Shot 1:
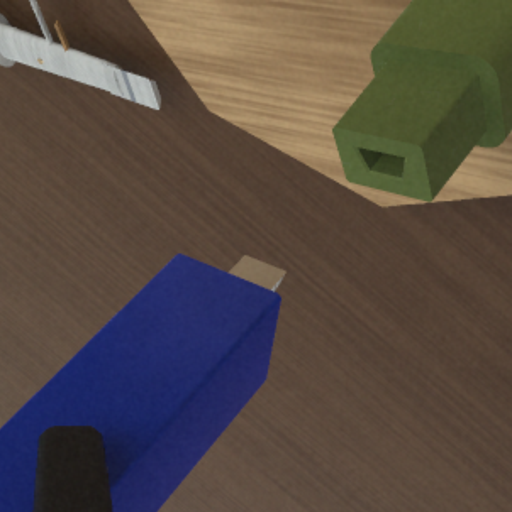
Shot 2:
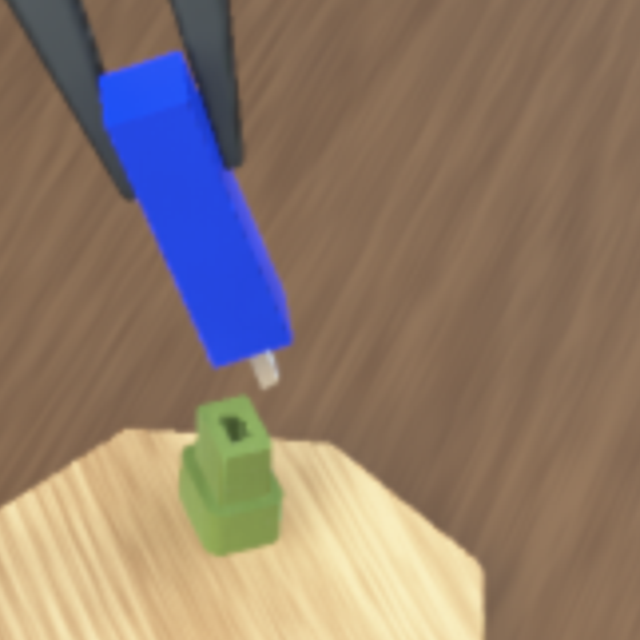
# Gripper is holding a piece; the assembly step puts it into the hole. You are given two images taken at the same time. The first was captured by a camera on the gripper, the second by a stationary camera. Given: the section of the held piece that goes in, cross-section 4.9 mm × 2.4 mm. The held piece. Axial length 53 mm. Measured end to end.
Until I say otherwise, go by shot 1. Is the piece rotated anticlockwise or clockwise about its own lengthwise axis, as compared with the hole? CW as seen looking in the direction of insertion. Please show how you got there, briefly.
Across its tip, its midline runs from (244, 264) to (284, 280)
Matched to the hole, that would run from (244, 269) to (284, 275)
So it's rolled about 15° clockwise
Answer: clockwise
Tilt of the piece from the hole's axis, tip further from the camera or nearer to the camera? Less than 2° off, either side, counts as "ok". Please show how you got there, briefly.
If it were straight, the piece would be seen about 65° from end-on
It's seen about 43° from end-on
Its tail end leans 65 - 43 = 22° nearer to the camera, so its tip points further from the camera
Answer: further
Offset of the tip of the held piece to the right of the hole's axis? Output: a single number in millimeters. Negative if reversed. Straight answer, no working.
-2.5
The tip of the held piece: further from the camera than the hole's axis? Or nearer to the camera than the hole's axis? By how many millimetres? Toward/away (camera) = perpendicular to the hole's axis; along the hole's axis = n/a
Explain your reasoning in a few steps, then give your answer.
Shot 1: tip at (264, 272), hole at (382, 164)
Shot 2: tip at (269, 375), hole at (235, 426)
Let g be the gap along the axis, d the offset away from shot 1's camera, and s the offset to the right in shot 1
s ≈ -2.5 mm
In shot 1 it looks 15.0 mm out along the axis: 0.84 g + 0.55 d + 0.01 s = 15.0
In shot 2 it looks 4.2 mm across the axis (right is positive): 0.97 d + 0.24 s = 4.2
Solving: g = 14.6 mm, d = 4.9 mm
Answer: further, 4.9 mm
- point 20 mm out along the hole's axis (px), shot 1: (266, 309)
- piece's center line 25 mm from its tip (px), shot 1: (134, 414)
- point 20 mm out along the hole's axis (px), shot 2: (242, 327)
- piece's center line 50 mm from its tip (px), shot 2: (150, 104)
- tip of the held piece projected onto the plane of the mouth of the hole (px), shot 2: (263, 448)
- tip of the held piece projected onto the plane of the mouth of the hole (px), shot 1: (345, 171)
